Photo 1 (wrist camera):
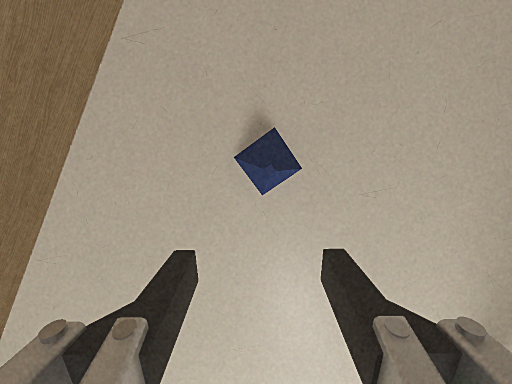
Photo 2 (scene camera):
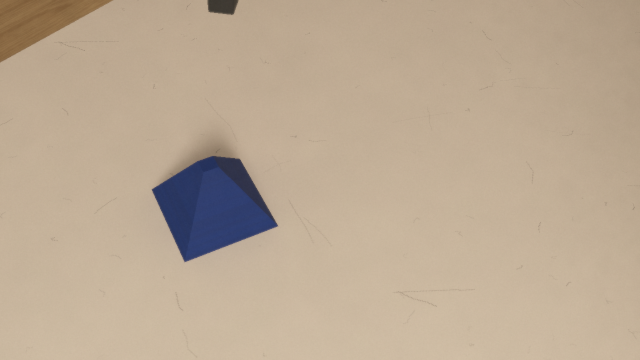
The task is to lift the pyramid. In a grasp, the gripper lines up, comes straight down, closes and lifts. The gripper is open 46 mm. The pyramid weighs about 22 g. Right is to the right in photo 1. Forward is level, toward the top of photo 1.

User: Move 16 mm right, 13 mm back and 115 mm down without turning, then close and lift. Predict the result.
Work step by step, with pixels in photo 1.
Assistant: Open fingertips: (250, 197) and (302, 196)
Their height above the table: 14 mm
Way in: clear.
Between the pads: nothing. They close 2 mm to the side of it.
Answer: The fingers miss it, and close on air.

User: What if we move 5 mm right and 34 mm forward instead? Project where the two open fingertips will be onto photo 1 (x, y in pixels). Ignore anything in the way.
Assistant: (203, 175) and (346, 173)

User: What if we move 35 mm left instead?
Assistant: (102, 266) and (226, 264)
